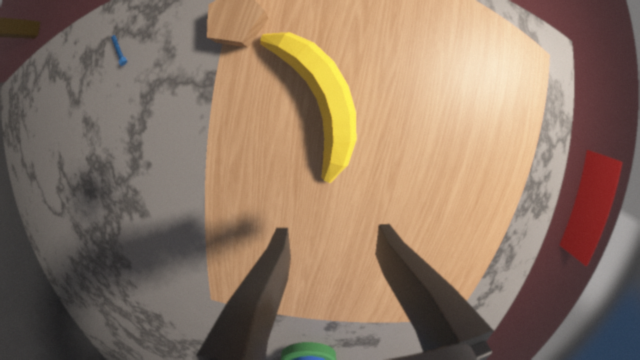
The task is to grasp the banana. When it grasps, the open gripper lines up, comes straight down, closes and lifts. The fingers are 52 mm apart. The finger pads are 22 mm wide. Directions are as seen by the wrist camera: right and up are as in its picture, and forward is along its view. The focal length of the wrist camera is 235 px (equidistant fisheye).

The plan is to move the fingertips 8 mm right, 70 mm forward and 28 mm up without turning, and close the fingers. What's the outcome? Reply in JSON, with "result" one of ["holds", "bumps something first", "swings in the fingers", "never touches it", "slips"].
{"result": "never touches it"}

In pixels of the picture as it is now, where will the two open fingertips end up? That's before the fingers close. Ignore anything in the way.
(308, 191) and (367, 189)

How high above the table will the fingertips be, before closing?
16 mm
